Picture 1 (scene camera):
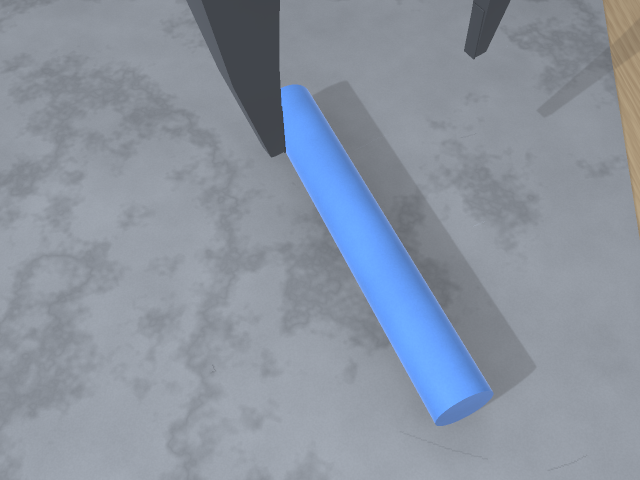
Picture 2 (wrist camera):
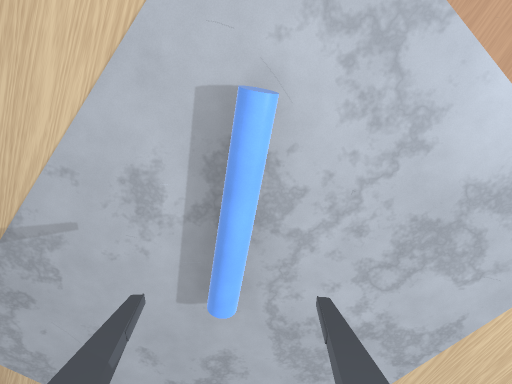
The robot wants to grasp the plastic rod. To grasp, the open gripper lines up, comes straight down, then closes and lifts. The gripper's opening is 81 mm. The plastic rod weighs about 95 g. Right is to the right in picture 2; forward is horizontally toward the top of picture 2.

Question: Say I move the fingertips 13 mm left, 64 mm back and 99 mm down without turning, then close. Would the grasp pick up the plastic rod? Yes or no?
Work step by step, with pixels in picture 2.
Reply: Open fingertips: (179, 271) and (274, 273)
Their height above the table: 11 mm
Way in: clear.
The fingers overlap it by 16 mm from their tips.
Width at the pads: 27 mm
Once gripped, the pads press on it about 10° from head-on.
Weight: about 95 g
Center of mass: (237, 215), 57 mm horizontally from the middle of where it's gripped
The pads can hold that.
Answer: Yes
